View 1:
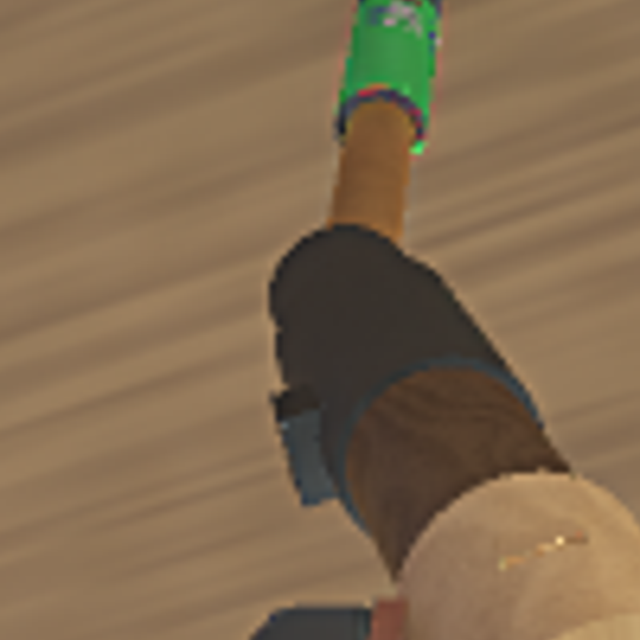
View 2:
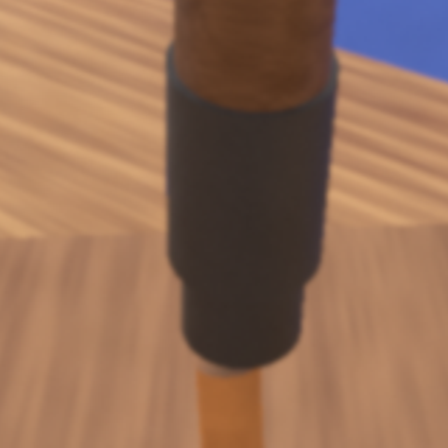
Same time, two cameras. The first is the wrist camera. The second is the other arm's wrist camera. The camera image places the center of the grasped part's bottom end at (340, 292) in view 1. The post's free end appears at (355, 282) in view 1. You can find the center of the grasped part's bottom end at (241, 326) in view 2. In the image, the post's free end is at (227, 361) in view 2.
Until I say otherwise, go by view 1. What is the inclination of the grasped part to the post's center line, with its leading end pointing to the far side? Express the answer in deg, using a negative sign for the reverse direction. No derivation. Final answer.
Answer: 14
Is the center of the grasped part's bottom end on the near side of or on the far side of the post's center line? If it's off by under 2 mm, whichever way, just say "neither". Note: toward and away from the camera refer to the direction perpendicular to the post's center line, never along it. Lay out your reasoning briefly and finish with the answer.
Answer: View 1: leading end at (340, 292), post at (355, 282)
View 2: leading end at (241, 326), post at (227, 361)
Let g be the gap along the axis, d the offset away from view 1's camera, and s the offset to the right in view 1
s ≈ -1.1 mm
In view 1 it looks 1.0 mm out along the axis: 0.53 g + 0.85 d = 1.0
In view 2 it looks 3.4 mm out along the axis: 0.88 g + 0.26 d - 0.39 s = 3.4
Solving: g = 3.7 mm, d = -1.1 mm
Answer: neither
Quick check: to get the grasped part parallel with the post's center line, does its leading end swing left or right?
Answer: Right
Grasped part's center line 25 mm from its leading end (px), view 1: (412, 410)
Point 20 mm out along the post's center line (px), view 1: (333, 420)
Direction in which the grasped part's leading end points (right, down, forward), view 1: [-0.30, -0.32, 0.90]
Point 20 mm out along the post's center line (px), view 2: (218, 179)
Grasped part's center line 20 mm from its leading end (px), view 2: (248, 179)
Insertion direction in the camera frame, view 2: [-0.03, 0.91, 0.42]
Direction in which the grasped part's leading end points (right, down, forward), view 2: [-0.15, 0.70, 0.69]
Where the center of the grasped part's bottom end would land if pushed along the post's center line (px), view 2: (243, 359)
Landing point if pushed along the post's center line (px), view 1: (344, 269)
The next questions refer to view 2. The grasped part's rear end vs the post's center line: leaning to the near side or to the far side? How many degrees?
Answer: 20° to the near side
